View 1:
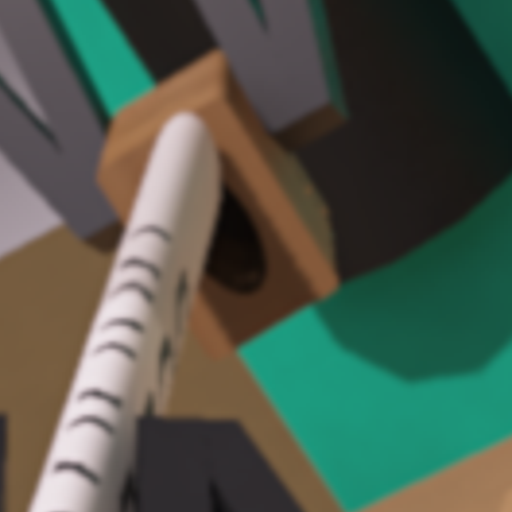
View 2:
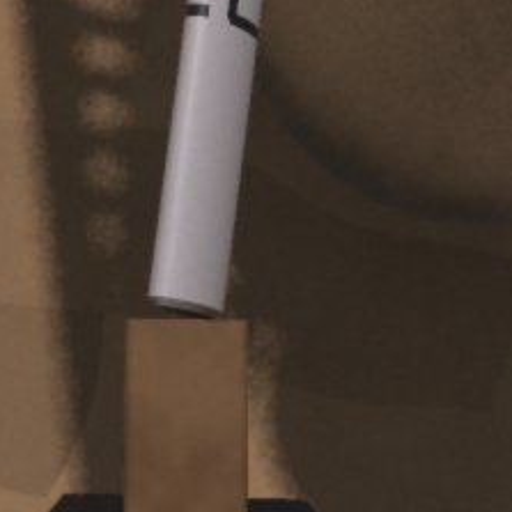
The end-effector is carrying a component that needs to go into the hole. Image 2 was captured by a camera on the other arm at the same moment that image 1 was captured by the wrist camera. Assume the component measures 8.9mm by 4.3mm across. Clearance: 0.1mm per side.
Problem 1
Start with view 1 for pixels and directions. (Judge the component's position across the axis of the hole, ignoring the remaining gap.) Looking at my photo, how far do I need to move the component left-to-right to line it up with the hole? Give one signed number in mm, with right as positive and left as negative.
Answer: +1.9 mm

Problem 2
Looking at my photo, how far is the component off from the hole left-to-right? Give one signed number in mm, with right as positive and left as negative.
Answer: -1.9 mm

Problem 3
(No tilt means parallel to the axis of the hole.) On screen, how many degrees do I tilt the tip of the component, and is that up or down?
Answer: 7°, down

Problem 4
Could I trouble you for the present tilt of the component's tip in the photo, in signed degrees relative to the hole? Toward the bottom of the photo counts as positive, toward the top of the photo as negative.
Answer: -7°

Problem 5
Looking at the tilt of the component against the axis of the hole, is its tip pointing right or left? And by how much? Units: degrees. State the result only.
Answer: Right, 4°

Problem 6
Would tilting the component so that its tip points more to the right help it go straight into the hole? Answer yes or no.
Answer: no

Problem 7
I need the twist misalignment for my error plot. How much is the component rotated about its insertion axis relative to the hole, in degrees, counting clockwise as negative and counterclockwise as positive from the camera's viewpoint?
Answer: -34°

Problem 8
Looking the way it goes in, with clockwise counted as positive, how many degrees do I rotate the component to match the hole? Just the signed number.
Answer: -34

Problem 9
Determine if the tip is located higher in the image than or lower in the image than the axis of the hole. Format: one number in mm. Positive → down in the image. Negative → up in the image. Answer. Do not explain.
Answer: -3.2

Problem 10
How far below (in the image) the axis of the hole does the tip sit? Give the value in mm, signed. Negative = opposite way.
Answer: -3.2

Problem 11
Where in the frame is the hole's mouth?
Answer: [217, 229]

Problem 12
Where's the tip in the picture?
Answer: [185, 180]

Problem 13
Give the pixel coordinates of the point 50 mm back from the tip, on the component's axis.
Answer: [91, 499]

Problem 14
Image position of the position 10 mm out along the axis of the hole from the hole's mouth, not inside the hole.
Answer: [215, 261]

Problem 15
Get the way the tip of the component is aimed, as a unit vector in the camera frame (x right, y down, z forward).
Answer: [0.11, -0.19, 0.98]

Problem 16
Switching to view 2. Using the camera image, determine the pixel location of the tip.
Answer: [184, 312]

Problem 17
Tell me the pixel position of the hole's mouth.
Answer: [183, 321]

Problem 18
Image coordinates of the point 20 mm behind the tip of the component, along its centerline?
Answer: [217, 65]

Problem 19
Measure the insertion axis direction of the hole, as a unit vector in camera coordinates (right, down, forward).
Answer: [-0.01, 1.00, -0.10]

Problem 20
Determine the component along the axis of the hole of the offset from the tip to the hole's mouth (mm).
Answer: 0.6 mm

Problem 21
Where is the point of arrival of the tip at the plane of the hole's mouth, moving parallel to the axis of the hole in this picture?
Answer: [184, 320]

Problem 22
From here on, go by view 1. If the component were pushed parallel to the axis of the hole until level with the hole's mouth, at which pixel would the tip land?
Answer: [185, 179]

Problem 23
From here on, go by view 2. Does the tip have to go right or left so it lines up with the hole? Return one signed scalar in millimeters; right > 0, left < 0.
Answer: -0.1

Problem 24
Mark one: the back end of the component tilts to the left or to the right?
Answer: right

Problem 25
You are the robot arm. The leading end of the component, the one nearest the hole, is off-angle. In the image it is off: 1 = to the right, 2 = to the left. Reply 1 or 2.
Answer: 2
